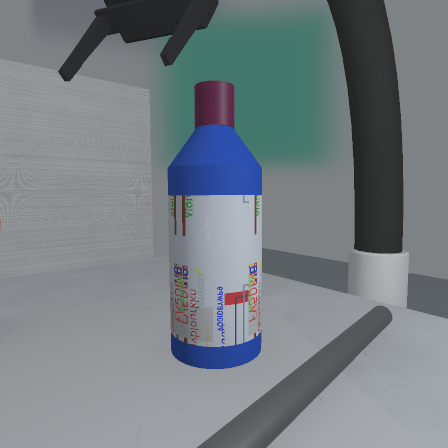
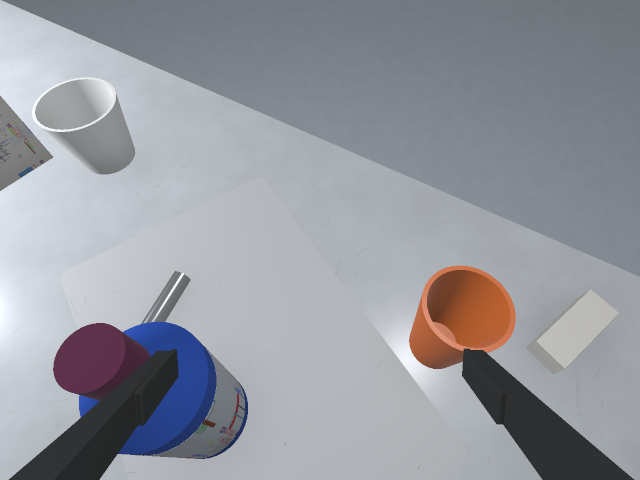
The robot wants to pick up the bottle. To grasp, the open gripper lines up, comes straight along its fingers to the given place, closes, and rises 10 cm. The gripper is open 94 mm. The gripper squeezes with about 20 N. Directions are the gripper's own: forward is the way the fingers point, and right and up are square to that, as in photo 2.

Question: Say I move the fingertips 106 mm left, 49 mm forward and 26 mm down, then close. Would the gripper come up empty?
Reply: No.

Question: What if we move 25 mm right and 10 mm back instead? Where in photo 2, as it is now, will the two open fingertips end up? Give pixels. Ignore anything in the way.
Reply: (247, 378) and (556, 378)

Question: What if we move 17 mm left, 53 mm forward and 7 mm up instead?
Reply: (182, 294) and (385, 294)

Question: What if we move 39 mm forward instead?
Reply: (211, 319) and (429, 318)

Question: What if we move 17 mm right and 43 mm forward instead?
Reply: (251, 315) and (464, 315)
